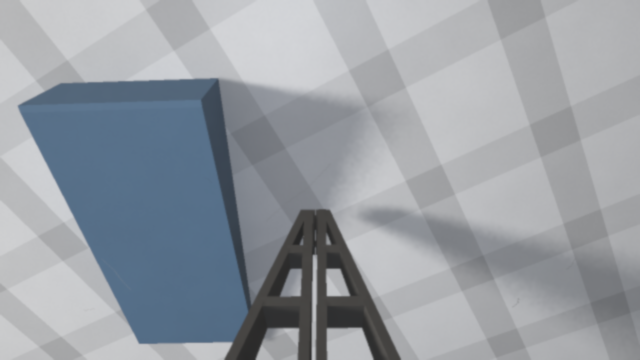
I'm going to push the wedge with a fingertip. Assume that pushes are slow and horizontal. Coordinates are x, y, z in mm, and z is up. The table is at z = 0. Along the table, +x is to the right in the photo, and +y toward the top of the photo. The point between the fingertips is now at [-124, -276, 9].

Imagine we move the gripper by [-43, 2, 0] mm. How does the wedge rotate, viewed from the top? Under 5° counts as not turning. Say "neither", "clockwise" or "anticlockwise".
neither

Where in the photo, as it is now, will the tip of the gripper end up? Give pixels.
[184, 209]

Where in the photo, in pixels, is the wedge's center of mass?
[159, 207]

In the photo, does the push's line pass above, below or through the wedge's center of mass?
Through it
